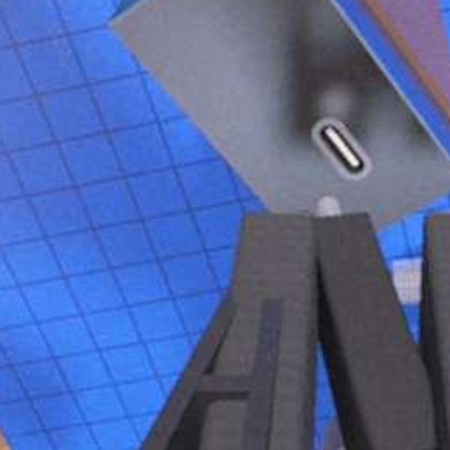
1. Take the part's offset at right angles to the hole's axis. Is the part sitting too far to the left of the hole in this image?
Yes
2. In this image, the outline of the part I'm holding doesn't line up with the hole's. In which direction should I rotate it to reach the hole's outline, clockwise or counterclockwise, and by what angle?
Counterclockwise, 35°.
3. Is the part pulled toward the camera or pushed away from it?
pushed
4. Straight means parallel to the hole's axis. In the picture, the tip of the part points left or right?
left
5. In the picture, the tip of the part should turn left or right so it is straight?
right
